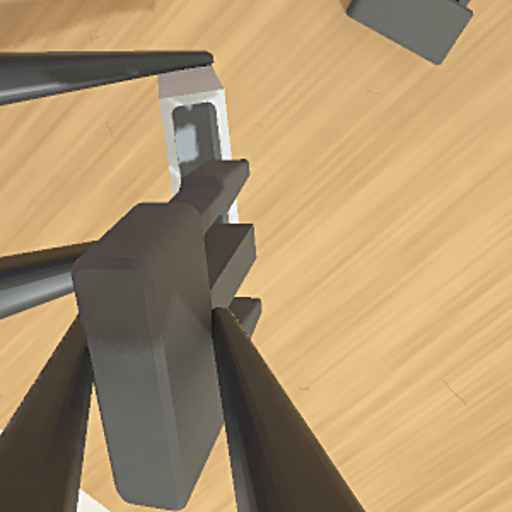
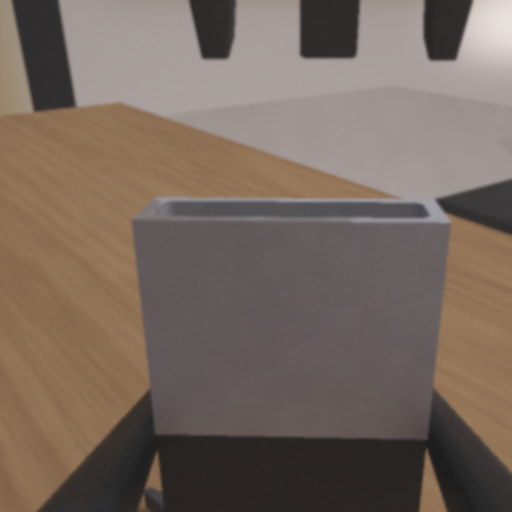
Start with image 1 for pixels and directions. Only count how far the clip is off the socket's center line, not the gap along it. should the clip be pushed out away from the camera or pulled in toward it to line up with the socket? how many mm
pulled in toward the camera, 4.7 mm

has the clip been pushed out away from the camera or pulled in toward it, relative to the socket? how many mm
pushed out away from the camera, 4.7 mm

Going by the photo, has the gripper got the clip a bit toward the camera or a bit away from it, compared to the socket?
A bit away from the camera, 4.7 mm.

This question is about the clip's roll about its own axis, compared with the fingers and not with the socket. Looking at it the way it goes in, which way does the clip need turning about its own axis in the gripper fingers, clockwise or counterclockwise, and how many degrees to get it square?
8.1° clockwise

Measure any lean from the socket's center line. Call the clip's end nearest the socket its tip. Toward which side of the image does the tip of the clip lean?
Right

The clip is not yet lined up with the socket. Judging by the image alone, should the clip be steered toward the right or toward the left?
Toward the left

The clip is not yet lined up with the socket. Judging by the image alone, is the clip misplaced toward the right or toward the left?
Toward the right
